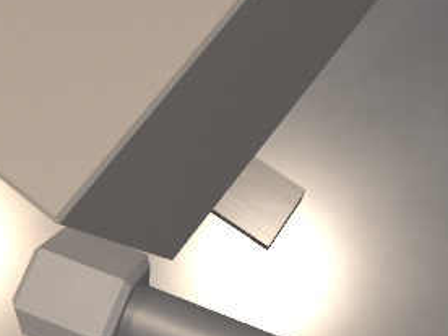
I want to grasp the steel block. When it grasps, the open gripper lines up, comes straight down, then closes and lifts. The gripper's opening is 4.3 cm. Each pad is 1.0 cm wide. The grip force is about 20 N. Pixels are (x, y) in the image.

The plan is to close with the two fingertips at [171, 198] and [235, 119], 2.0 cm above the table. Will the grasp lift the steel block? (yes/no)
no
